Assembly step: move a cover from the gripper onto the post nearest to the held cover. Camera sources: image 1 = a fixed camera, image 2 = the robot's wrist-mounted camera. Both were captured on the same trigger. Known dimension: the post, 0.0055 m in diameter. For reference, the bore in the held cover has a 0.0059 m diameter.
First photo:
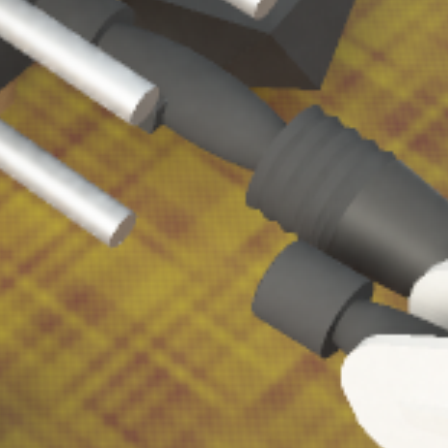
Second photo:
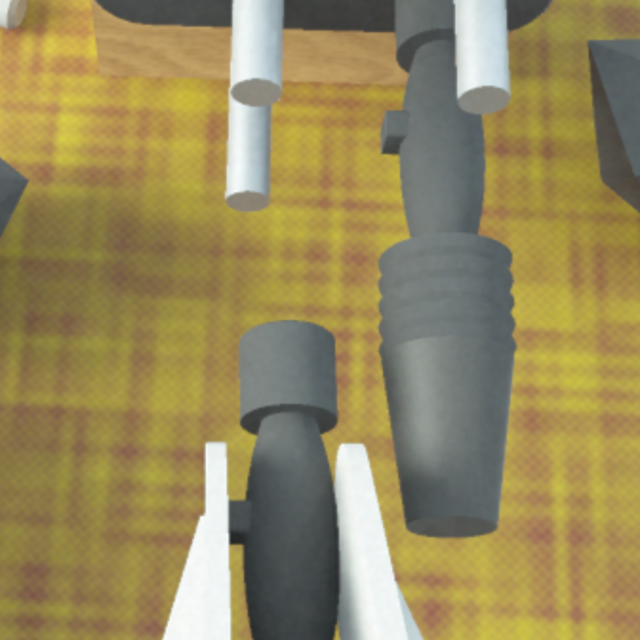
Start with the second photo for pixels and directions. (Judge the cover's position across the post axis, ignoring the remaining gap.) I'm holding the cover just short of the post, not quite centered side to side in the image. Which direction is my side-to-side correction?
Leftward.
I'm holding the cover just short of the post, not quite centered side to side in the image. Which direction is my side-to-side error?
Rightward.
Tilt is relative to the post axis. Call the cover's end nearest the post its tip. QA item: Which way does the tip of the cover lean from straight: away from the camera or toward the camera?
The tip leans 3° away from the camera.
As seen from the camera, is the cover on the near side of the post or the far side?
near
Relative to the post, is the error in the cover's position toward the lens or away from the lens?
Toward the lens
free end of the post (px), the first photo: (123, 230)
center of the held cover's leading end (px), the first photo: (276, 277)
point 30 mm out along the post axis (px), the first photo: (313, 364)
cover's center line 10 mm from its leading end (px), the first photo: (345, 318)
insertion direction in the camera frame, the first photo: [-0.70, -0.55, 0.46]
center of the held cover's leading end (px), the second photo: (287, 340)
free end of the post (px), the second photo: (247, 201)
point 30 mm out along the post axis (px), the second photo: (240, 430)
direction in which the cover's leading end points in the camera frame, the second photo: [0.01, -0.92, 0.38]
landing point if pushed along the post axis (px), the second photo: (289, 188)
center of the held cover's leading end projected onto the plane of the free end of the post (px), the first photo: (151, 190)
